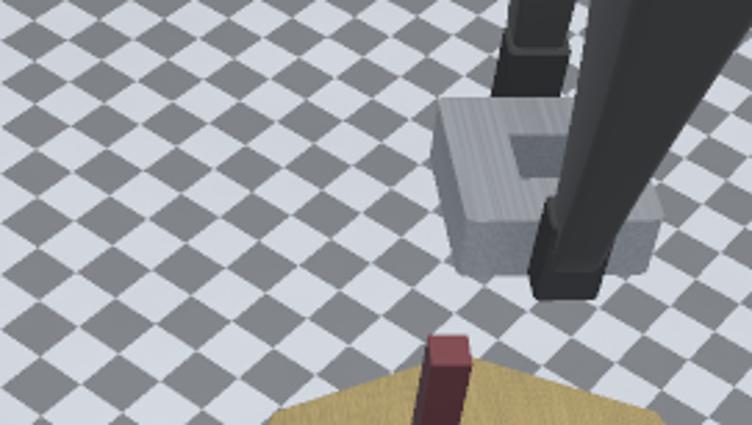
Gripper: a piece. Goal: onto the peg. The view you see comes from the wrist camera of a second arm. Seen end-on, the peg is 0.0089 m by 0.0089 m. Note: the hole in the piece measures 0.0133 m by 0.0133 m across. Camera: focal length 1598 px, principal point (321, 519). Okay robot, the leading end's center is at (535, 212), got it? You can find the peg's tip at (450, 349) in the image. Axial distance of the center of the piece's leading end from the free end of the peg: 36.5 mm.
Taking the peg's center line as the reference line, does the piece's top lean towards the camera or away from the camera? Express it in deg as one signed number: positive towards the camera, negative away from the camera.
-2

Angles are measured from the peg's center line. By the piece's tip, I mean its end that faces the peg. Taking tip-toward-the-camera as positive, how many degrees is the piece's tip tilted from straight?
2 degrees

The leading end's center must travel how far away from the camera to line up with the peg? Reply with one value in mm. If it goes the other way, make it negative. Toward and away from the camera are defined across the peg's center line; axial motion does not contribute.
-6.7

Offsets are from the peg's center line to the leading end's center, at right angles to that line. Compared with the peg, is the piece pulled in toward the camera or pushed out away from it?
Pushed out

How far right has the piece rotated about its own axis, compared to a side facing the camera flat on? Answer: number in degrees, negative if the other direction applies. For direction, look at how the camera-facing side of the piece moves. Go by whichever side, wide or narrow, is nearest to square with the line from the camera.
19

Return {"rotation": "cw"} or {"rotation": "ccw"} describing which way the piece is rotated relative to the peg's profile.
{"rotation": "ccw"}

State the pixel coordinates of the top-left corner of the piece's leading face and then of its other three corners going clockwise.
(428, 152), (607, 152), (649, 275), (456, 277)

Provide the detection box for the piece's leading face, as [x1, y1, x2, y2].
[428, 152, 649, 277]

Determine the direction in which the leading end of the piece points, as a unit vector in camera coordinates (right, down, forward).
[-0.07, 0.63, 0.77]

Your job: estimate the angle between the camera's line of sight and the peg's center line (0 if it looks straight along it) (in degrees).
44

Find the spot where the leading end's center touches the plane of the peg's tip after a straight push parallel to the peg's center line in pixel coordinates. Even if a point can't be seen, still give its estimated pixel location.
(505, 338)

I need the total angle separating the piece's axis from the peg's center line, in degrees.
3
